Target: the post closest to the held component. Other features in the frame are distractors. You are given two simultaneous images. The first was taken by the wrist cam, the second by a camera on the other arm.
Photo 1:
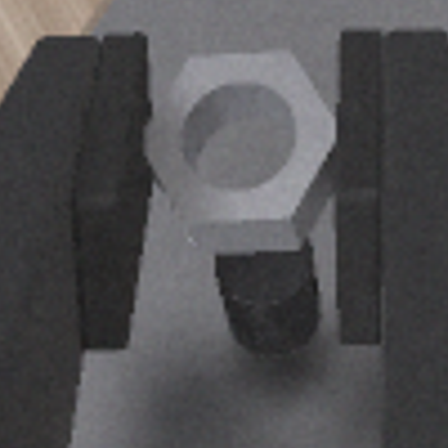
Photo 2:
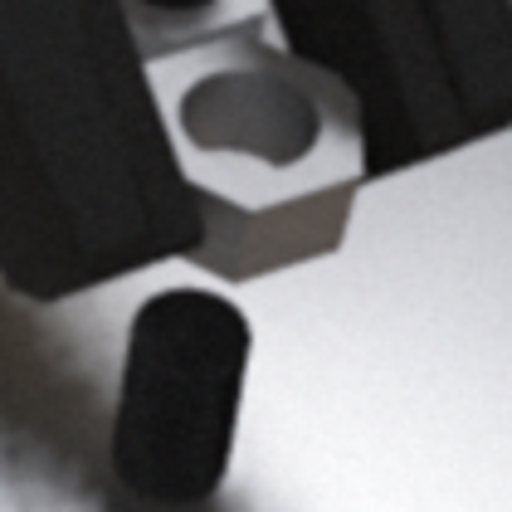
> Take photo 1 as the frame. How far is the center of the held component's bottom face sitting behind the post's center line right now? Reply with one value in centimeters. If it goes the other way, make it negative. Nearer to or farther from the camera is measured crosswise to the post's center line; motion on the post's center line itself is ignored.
0.12
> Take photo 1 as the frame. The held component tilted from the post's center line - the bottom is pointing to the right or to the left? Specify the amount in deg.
right, 3°
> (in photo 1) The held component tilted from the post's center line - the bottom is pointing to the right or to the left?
right
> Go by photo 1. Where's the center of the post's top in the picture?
[263, 256]
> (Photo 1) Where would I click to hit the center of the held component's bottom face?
[251, 171]
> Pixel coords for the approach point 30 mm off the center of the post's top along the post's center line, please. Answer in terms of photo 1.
[220, 42]
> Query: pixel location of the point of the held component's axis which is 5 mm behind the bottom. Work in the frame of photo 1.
[239, 136]
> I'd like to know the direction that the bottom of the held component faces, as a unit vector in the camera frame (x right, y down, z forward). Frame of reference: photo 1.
[0.07, 0.53, 0.85]
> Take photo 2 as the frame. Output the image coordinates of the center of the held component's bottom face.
[229, 201]
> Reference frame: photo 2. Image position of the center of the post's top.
[191, 329]
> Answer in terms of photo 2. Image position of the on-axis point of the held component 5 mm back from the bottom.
[248, 121]
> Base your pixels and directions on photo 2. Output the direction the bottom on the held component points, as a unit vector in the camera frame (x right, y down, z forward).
[-0.04, 0.64, 0.77]
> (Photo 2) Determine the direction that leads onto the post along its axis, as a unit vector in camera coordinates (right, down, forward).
[0.01, 0.62, 0.79]
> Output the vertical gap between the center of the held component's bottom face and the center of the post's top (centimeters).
1.02 cm
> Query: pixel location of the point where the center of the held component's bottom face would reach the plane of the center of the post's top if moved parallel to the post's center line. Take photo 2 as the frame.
[204, 347]
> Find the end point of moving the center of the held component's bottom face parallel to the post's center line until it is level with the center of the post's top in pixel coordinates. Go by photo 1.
[264, 236]
